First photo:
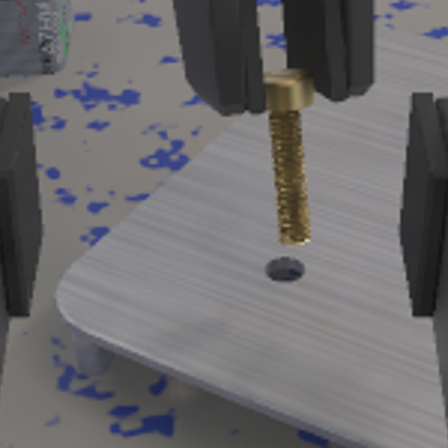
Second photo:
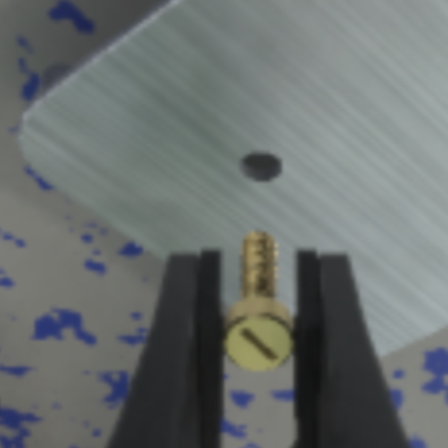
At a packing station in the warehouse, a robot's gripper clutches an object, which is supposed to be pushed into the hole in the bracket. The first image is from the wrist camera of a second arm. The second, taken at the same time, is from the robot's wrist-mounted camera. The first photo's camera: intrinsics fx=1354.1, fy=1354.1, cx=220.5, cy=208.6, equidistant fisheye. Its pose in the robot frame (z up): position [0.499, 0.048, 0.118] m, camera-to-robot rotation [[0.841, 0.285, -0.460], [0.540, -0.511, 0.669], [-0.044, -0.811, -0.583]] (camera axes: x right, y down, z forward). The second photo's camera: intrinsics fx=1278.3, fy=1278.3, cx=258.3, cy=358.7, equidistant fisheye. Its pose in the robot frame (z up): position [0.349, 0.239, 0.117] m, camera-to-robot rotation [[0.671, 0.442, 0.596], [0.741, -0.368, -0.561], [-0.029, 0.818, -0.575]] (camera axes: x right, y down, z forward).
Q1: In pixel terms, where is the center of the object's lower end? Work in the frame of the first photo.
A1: [295, 240]
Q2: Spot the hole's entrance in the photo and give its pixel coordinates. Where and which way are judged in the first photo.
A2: [285, 269]
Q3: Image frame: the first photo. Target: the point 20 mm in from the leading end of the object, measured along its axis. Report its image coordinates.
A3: [280, 78]
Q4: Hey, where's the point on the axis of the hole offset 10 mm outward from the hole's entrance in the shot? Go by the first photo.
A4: [283, 205]
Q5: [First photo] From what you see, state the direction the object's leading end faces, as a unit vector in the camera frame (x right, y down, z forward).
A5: [0.10, 0.95, 0.29]
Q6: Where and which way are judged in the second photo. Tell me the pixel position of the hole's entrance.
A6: [261, 166]
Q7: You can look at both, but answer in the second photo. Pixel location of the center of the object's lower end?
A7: [258, 244]
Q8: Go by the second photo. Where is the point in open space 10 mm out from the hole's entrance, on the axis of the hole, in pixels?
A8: [258, 230]
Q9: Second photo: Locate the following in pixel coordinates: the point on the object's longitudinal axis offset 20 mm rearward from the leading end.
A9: [258, 342]
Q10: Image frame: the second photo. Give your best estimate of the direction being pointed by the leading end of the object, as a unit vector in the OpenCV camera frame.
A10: [0.00, -0.59, 0.81]
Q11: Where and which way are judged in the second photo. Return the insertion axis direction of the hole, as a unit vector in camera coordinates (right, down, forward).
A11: [0.03, -0.82, 0.57]
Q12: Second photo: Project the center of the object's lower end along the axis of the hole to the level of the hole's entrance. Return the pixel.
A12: [260, 193]
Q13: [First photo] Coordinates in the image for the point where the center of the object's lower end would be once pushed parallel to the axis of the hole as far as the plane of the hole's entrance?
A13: [296, 292]
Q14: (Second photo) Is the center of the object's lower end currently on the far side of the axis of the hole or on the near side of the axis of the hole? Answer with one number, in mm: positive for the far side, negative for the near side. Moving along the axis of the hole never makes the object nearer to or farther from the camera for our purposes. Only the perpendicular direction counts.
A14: 4.8
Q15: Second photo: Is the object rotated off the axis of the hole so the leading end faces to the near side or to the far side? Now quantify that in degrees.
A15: Far side, 19°
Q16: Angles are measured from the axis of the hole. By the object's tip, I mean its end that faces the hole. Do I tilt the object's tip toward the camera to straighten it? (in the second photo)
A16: Yes.
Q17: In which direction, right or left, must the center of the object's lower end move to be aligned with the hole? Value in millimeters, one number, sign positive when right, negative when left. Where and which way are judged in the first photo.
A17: -1.3
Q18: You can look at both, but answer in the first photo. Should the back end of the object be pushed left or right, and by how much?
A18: Right, 4°
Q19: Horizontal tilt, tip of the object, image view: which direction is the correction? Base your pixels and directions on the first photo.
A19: Left
